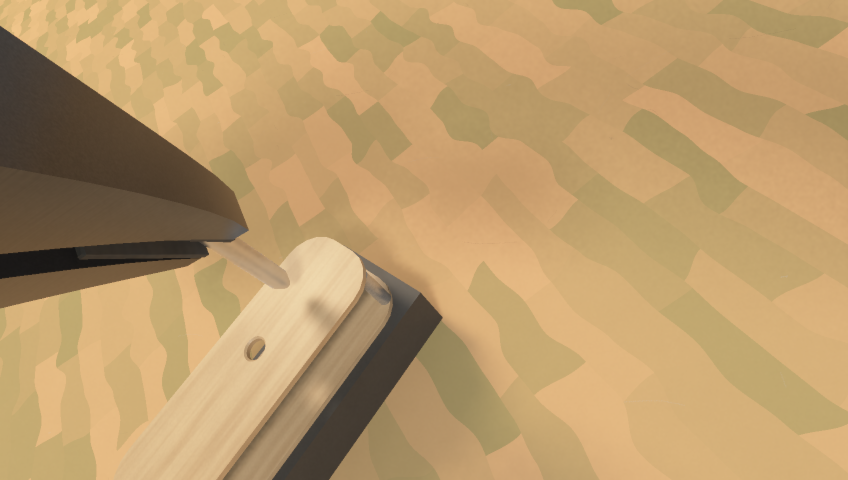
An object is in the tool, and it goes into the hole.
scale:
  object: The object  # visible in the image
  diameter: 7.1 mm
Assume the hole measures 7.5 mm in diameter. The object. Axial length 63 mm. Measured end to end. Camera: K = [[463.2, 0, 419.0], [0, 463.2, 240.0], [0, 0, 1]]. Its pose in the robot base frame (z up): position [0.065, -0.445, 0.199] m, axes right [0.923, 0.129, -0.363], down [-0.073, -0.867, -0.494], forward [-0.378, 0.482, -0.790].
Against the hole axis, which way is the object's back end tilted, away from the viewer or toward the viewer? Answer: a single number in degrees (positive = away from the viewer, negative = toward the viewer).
+3
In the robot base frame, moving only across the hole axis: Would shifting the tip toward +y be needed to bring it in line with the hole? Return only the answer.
No
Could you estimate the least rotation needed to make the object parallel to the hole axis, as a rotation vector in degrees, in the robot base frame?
[0, 3, 0]
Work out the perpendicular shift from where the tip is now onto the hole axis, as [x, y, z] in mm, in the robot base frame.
[-12.2, -19.8, 0.0]
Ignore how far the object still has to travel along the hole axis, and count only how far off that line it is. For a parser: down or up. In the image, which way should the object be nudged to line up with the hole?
down
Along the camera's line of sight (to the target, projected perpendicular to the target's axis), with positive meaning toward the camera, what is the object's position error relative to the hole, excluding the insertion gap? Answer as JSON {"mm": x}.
{"mm": 3.4}
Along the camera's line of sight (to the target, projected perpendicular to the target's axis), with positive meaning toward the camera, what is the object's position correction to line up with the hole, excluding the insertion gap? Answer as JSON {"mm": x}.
{"mm": -3.4}
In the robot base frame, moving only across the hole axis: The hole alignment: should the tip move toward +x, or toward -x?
-x
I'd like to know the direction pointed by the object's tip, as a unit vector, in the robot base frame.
[0.05, 0.00, -1.00]
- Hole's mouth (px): (254, 348)
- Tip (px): (286, 284)
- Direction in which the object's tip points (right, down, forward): [0.41, 0.49, 0.77]
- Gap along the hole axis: 7.8 mm
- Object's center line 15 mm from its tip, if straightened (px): (257, 264)
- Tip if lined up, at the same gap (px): (239, 341)
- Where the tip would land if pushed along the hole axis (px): (299, 293)
